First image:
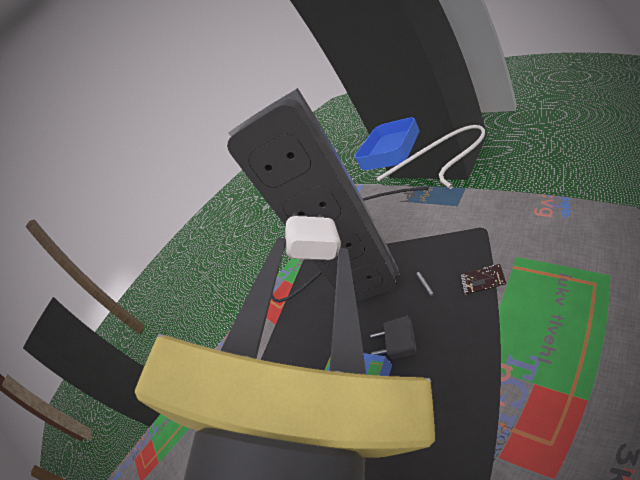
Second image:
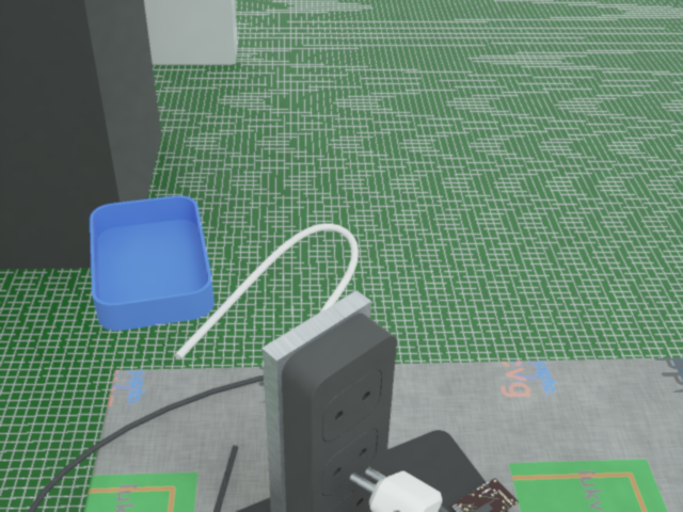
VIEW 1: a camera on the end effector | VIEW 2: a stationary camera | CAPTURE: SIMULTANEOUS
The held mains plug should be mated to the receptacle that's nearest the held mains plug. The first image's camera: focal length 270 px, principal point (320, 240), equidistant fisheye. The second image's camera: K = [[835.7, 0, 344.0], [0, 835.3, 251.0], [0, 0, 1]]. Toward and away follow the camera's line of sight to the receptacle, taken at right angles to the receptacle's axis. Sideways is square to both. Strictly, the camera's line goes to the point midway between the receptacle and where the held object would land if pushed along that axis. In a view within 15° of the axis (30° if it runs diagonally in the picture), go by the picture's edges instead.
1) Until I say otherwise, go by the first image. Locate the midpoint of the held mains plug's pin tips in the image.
(307, 215)
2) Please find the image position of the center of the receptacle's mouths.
(312, 209)
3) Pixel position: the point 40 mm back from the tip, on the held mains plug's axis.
(313, 247)
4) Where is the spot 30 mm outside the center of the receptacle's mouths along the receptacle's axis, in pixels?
(308, 233)
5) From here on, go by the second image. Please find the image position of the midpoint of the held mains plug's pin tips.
(359, 473)
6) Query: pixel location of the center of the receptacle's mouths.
(350, 462)
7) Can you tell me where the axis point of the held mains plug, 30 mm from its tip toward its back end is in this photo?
(407, 501)
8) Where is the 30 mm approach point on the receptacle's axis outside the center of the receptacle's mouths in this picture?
(389, 497)
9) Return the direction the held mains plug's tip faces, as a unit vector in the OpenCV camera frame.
[-0.81, -0.38, 0.44]
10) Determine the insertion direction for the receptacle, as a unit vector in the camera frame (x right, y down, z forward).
[-0.68, -0.47, 0.56]
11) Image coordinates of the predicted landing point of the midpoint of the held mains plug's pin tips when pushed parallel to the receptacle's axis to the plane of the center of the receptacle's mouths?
(347, 462)
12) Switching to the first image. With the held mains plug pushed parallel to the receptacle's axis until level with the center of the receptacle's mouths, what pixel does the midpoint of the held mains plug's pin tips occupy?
(308, 209)
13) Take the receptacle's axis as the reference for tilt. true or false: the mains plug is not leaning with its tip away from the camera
false
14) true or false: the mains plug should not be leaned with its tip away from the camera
true
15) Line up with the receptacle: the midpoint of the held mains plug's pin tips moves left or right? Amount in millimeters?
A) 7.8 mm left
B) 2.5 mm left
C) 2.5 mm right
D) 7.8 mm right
C
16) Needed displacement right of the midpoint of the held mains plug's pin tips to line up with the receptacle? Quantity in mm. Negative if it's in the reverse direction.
2.5
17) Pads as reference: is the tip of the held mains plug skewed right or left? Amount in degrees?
Left, 11°
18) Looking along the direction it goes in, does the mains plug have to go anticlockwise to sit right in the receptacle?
Yes
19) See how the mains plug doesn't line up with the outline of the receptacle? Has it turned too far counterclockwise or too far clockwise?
clockwise
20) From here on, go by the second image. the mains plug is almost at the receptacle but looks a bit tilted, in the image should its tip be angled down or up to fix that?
its tip should be angled up.
